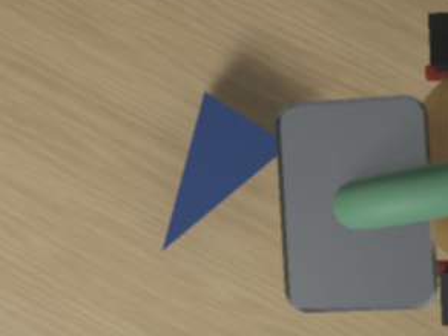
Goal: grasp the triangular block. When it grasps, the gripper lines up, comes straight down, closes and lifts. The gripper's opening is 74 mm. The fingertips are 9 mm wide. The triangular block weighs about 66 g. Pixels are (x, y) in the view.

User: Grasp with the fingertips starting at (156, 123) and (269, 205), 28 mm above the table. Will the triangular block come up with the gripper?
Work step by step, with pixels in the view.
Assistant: Way in: clear.
The fingers overlap it by 6 mm from their tips.
Width at the pads: 36 mm
Once gripped, the pads press on it about 20° from head-on.
Weight: about 66 g
Center of mass: (217, 163), 2 mm horizontally from the middle of where it's gripped
The pads can hold that.
Answer: Yes
